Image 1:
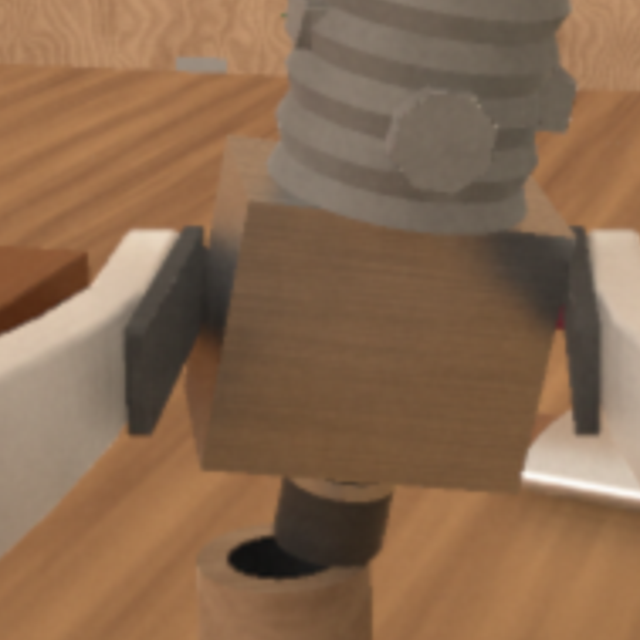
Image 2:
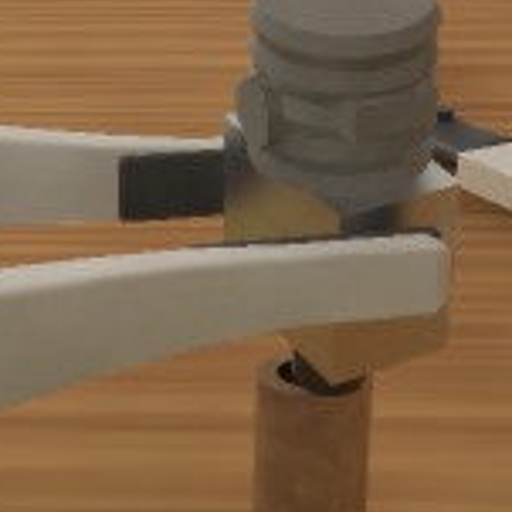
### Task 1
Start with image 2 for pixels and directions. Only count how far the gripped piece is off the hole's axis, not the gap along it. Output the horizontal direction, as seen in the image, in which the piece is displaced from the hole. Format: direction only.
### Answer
right

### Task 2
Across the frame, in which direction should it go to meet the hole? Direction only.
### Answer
left

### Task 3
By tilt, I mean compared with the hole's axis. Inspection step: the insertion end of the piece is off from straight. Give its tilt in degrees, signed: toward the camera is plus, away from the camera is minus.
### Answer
-12°

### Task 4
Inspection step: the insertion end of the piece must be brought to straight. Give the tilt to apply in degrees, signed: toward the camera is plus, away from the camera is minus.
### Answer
12°

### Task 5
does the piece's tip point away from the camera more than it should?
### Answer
yes

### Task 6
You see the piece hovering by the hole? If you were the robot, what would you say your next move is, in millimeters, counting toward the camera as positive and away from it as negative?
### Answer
-3 mm

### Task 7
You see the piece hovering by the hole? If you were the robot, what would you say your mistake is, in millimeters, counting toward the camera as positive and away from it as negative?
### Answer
+3 mm
